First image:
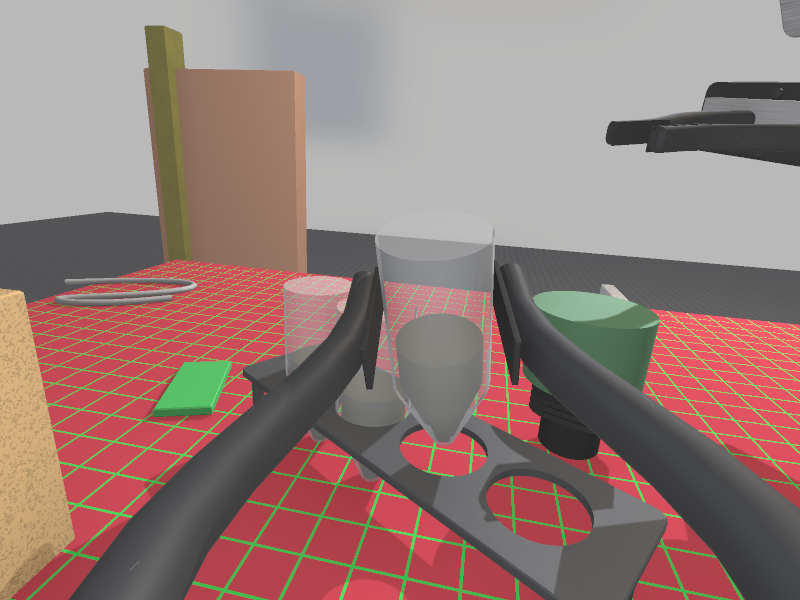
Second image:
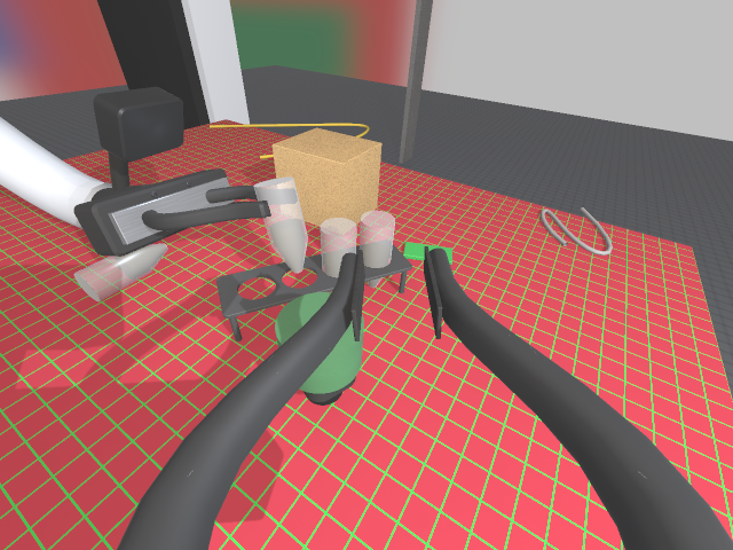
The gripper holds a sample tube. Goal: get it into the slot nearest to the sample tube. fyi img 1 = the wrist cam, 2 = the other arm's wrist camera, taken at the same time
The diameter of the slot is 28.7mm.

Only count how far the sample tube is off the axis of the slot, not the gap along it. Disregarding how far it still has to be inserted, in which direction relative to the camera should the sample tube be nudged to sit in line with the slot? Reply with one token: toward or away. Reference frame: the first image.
away
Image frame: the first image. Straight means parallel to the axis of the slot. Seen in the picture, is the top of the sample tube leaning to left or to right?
left
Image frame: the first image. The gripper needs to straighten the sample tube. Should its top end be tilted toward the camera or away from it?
away
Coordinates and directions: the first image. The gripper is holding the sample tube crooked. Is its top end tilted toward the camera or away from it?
toward
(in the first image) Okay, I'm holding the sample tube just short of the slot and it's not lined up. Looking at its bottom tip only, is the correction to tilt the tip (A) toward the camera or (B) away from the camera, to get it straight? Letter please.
A
